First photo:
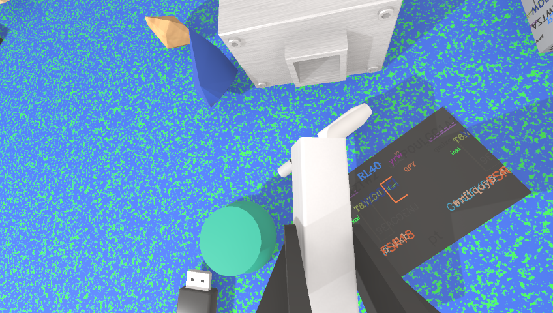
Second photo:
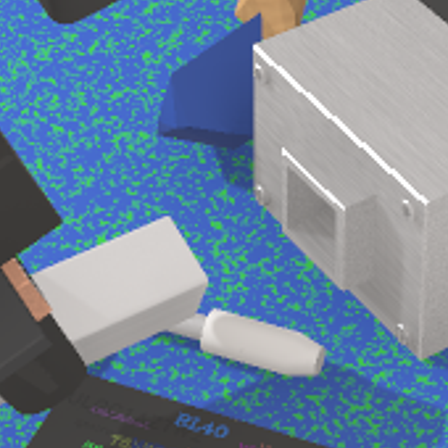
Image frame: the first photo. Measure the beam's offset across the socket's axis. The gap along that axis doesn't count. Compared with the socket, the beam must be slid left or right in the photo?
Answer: Right

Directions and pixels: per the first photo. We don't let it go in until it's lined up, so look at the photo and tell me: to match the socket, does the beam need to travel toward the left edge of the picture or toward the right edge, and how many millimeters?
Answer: Toward the right edge, 2.5 mm
